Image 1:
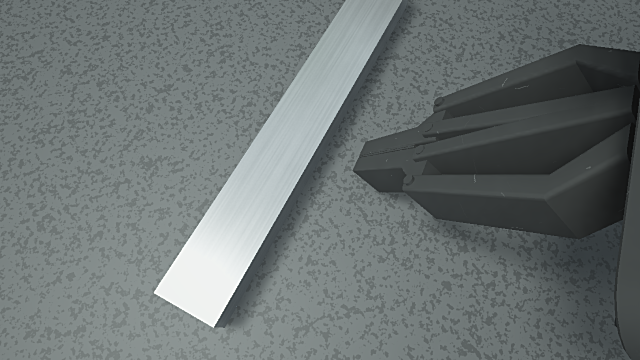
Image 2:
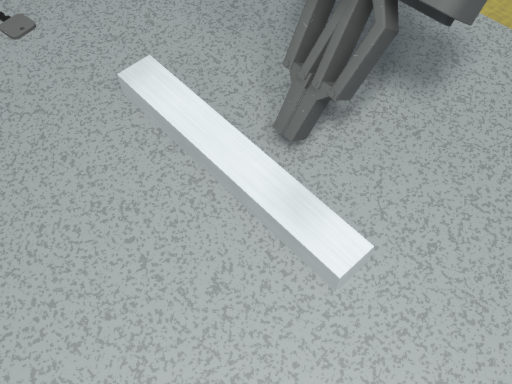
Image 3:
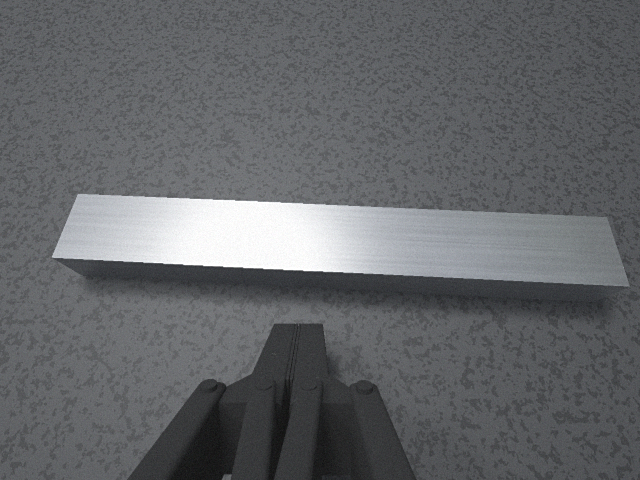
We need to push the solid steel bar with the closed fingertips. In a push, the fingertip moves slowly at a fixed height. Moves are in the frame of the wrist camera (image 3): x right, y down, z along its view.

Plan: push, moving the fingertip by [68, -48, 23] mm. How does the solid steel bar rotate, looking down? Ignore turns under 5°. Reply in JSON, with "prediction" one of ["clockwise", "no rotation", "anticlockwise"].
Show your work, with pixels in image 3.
The push goes from [298, 349] to [448, 231].
In image 3, it goes mostly right.
The center of mass is at [334, 247].
The push's line passes below the center of mass.
Pushing right, below the center of mass, turns it counterclockwise.
Answer: {"prediction": "anticlockwise"}

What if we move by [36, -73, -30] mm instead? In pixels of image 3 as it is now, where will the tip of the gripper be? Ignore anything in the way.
[404, 150]
